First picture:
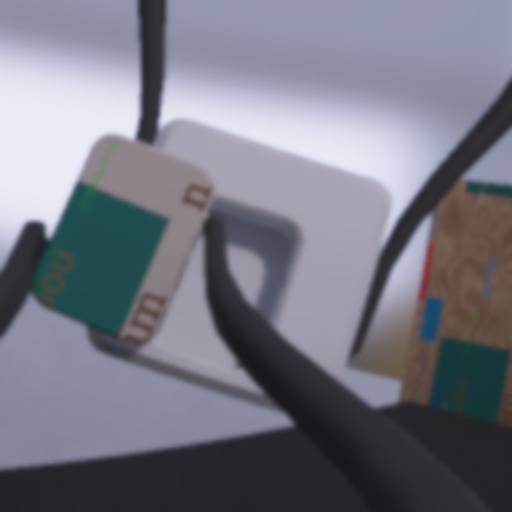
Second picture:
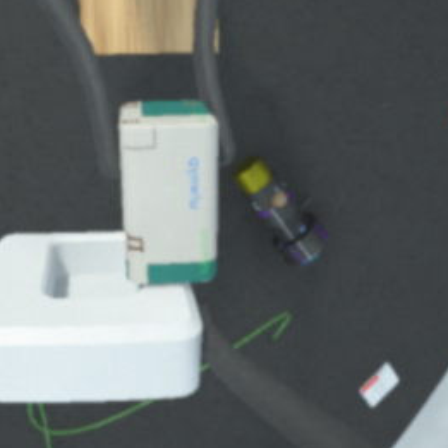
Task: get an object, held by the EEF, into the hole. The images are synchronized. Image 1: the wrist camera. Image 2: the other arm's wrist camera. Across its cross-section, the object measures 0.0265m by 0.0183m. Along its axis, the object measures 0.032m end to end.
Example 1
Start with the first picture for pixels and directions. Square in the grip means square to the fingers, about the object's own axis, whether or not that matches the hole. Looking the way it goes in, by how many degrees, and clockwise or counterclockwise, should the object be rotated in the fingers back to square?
It should be rotated 24° counterclockwise back to square.
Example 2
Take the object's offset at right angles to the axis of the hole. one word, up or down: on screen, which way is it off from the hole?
up
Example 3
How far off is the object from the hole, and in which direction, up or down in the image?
5 mm up
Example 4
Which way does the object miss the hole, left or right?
left
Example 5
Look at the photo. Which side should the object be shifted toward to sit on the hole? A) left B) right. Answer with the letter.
B
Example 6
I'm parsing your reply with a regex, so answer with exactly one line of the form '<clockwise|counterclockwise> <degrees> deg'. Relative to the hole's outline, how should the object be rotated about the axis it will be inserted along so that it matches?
counterclockwise 3 deg
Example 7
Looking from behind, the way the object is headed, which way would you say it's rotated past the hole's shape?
Clockwise.
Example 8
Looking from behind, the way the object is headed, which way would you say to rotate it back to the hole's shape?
Counterclockwise.
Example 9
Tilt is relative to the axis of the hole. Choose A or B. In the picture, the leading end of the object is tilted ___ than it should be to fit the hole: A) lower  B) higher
B
